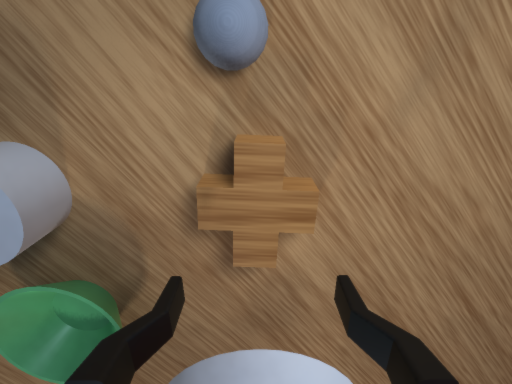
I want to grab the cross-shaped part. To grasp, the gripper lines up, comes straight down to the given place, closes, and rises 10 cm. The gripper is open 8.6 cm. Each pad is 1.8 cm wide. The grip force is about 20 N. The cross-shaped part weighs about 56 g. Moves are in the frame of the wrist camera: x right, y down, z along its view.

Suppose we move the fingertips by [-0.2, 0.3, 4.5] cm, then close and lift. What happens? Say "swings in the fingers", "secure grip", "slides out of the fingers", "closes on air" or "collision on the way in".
closes on air

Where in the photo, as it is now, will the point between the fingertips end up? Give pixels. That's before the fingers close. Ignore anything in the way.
[256, 270]

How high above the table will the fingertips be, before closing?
1.2 cm

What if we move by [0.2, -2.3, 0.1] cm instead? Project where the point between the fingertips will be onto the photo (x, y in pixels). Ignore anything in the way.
[262, 248]

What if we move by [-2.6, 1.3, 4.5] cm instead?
[223, 284]

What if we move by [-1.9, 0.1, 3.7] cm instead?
[231, 271]

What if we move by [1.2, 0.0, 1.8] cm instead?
[278, 278]

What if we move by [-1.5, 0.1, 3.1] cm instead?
[237, 273]

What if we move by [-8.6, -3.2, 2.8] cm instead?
[130, 225]

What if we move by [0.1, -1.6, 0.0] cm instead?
[260, 260]
